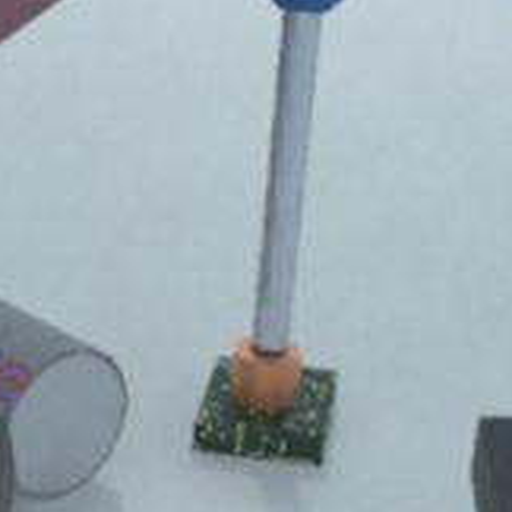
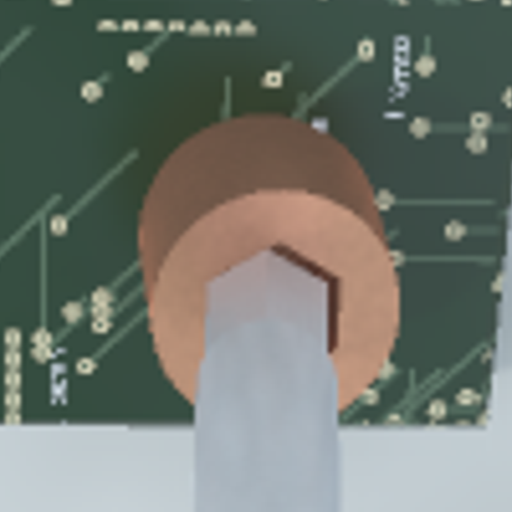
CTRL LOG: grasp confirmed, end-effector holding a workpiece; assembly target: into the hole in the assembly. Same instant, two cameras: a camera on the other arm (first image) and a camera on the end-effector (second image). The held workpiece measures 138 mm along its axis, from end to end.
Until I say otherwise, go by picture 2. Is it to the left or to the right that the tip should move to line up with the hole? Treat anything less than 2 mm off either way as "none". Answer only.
none
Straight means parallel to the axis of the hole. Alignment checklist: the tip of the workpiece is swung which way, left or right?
right
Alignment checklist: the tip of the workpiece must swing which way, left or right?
left
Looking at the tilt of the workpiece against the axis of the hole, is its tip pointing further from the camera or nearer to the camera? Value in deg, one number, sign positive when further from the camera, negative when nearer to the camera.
+1
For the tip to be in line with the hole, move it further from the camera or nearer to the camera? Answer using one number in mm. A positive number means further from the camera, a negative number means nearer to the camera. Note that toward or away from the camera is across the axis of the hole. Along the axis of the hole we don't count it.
0
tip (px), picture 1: (269, 347)
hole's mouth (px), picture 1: (267, 349)
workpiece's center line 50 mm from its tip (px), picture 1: (291, 123)
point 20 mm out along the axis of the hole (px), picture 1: (275, 265)
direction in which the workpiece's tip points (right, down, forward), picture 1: [-0.09, 0.94, 0.34]
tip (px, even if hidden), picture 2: (266, 312)
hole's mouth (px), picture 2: (275, 314)
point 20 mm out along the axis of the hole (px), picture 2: (310, 471)
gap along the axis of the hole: 0 mm
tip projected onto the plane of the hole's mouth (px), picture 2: (266, 309)
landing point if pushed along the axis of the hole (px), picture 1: (269, 349)
